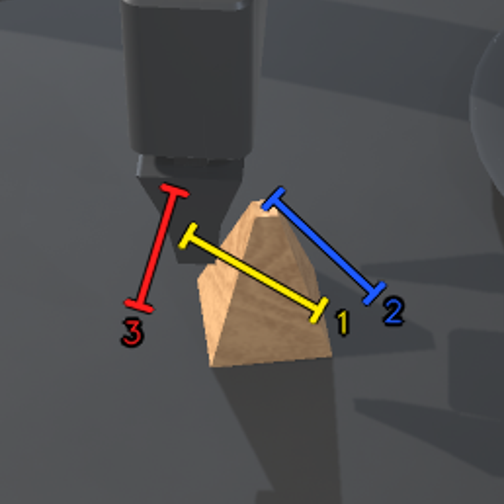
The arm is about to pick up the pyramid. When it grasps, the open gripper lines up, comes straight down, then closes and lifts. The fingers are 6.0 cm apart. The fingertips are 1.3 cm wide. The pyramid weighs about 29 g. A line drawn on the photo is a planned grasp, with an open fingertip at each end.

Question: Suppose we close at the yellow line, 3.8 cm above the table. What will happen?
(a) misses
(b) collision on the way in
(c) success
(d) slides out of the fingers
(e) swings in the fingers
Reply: d
